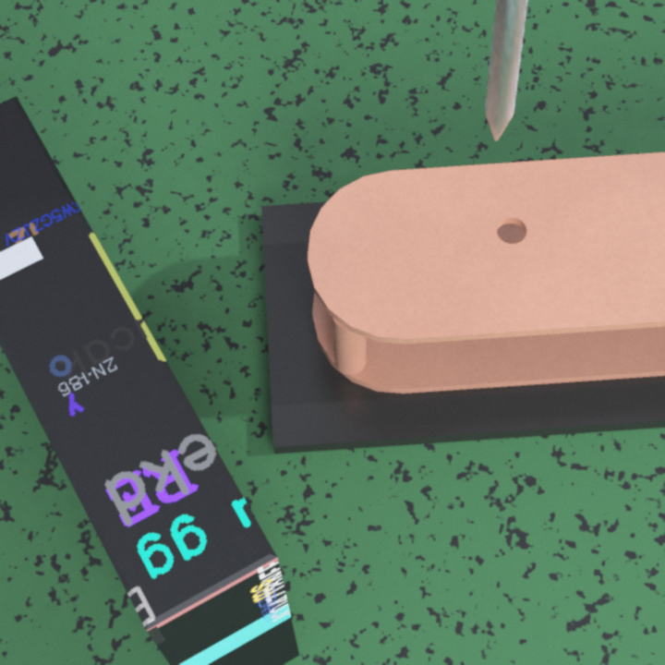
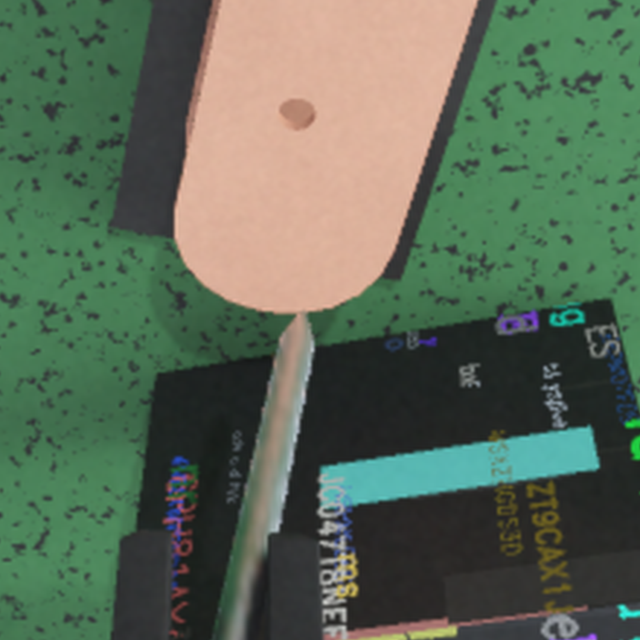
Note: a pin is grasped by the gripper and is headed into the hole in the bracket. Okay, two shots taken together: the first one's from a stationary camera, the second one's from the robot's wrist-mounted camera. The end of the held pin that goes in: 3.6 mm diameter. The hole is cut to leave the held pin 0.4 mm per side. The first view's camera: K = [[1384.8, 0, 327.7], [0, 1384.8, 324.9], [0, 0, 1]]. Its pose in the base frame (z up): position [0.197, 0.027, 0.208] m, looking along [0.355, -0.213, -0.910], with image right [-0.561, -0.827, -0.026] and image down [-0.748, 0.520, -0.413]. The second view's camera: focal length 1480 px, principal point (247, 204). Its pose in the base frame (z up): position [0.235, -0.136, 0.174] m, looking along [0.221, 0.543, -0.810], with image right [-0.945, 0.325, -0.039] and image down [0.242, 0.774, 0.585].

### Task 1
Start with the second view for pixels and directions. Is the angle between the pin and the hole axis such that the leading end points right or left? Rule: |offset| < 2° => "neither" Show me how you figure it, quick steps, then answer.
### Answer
Leading end at (303, 311)
30 mm back along its center line: (259, 520)
If it were straight, that would be at (300, 529)
The difference has a component of 41.2 px left
At about 11.35 px/mm, that's 41.2 / 11.35 = 3.6 mm
Its rear end leans asin(3.6 / 30) = 7° that way, so its leading end points right
=> right
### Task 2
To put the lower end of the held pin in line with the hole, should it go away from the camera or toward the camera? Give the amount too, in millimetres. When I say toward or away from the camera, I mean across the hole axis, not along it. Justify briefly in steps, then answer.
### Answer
The second view: leading end at (303, 311), hole at (296, 114)
The first view: leading end at (496, 139), hole at (511, 230)
Let g be the gap along the axis, d the offset away from the second view's camera, and s the offset to the right in the second view
s ≈ 1.2 mm
In the second view it looks 20.5 mm out along the axis: 0.53 g + 0.84 d - 0.01 s = 20.5
In the first view it looks 11.2 mm out along the axis: 0.48 g - 0.42 d - 0.77 s = 11.2
Solving: g = 30.0 mm, d = 5.5 mm
=> toward, 5.5 mm
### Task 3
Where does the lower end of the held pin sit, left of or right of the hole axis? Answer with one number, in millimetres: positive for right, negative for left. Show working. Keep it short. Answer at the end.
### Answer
Leading end at (303, 311), hole at (296, 114)
Gap along the axis ≈ 29.7 mm
Pushed straight in, it lands at (305, 152)
Its miss has a component of 9.6 px right
Scale that way ≈ 8.35 px/mm
Offset = 9.6 / 8.35 = 1.1 mm
=> 1.1
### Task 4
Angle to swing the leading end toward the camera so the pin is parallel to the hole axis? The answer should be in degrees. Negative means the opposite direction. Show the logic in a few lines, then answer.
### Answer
If it were straight, the pin would be seen about 40° from end-on
It's seen about 39° from end-on
Its rear end leans 40 - 39 = 1° toward the camera, so its leading end points away from the camera
=> 1
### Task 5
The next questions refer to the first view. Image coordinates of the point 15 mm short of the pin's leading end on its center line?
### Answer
(505, 59)
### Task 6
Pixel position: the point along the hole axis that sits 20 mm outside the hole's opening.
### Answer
(525, 160)
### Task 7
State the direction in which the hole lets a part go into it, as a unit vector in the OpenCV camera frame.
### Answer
[0.03, 0.41, 0.91]
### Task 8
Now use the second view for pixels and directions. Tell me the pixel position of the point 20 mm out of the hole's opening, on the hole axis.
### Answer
(294, 213)
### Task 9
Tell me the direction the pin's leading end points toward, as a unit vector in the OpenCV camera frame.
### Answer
[0.16, -0.56, 0.81]
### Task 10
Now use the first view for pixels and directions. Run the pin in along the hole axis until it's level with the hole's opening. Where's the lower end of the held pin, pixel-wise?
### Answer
(479, 246)
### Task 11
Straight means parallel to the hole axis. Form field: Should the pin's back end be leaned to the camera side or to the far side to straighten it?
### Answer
The back end should be leaned 7° to the camera side.
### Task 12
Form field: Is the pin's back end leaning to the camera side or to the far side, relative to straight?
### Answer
The back end leans 7° to the far side.
